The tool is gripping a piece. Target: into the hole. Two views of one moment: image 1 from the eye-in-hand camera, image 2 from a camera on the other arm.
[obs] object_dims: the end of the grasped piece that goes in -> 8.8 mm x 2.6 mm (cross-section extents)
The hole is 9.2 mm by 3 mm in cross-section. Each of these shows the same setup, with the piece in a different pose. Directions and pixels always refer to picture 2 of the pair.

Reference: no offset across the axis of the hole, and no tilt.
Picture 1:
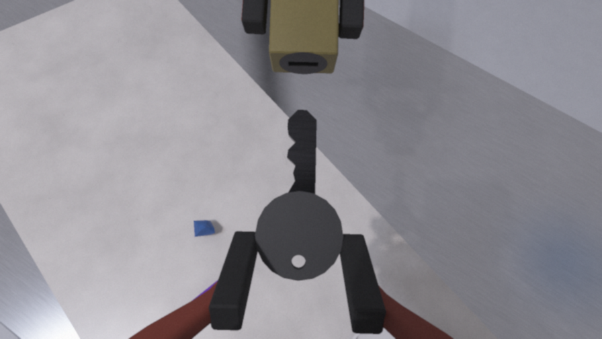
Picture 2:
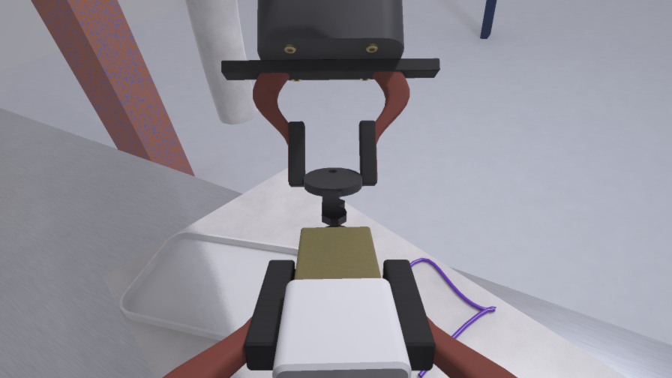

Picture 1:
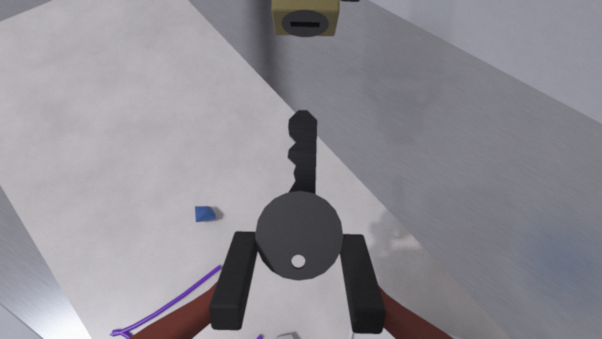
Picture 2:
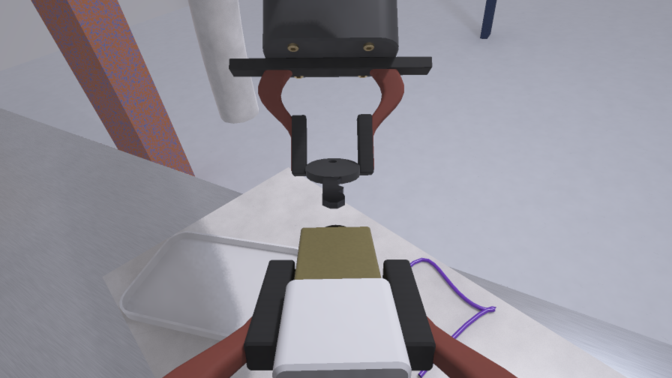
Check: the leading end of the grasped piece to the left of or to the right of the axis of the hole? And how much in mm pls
0.0 mm
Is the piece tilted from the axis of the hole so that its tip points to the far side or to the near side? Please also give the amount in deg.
0 degrees
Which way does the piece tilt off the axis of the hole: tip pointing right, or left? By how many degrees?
0 degrees
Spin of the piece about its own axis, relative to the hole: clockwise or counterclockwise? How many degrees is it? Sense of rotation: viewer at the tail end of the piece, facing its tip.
0 degrees
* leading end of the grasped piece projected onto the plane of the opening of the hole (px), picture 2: [335, 247]
